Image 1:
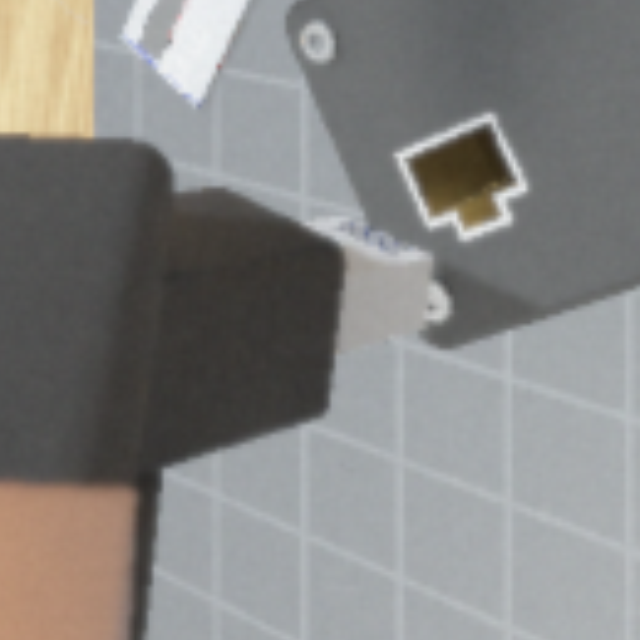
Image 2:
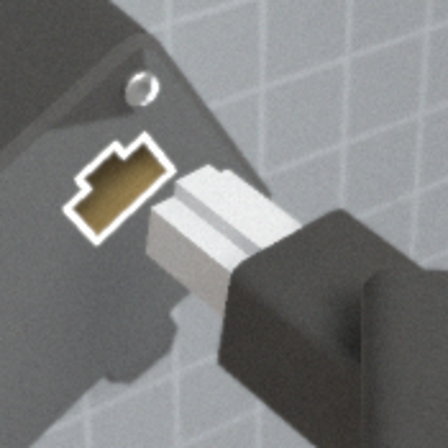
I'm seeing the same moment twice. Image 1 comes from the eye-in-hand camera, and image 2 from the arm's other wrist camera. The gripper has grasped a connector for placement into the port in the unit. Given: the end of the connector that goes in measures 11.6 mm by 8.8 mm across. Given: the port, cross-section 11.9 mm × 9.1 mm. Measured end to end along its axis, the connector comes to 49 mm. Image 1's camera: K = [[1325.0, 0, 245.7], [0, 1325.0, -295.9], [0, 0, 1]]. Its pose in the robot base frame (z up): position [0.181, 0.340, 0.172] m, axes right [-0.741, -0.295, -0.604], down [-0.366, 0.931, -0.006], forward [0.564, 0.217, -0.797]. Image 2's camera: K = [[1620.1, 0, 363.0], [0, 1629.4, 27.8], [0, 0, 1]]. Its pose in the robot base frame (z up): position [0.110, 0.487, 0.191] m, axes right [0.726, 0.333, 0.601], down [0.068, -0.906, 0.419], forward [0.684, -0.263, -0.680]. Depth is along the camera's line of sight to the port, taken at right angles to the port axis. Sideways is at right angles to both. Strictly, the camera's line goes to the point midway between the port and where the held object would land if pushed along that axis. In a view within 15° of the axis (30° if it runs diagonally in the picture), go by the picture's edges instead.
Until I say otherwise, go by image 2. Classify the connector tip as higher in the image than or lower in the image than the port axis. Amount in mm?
3.5 mm higher

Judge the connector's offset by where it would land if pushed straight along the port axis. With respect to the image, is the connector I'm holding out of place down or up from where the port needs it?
up

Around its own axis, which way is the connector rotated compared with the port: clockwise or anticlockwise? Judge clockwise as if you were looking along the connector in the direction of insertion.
Clockwise

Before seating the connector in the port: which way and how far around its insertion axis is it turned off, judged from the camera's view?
clockwise 33°

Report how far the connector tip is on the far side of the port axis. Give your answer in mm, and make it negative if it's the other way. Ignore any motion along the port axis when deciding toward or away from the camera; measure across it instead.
-4.3

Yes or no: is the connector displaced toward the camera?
Yes

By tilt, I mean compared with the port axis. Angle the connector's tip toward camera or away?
away

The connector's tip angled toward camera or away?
toward
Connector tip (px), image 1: (383, 270)
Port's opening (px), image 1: (460, 171)
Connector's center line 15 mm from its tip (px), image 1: (270, 295)
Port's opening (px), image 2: (120, 189)
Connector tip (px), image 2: (185, 209)
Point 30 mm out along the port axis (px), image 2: (258, 324)
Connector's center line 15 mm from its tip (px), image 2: (278, 283)
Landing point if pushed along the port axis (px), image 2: (122, 149)
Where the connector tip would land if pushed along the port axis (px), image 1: (455, 223)

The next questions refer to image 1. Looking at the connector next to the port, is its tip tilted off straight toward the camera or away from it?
Its tip is tilted off toward the camera.

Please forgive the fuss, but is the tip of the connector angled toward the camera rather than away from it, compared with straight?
Yes
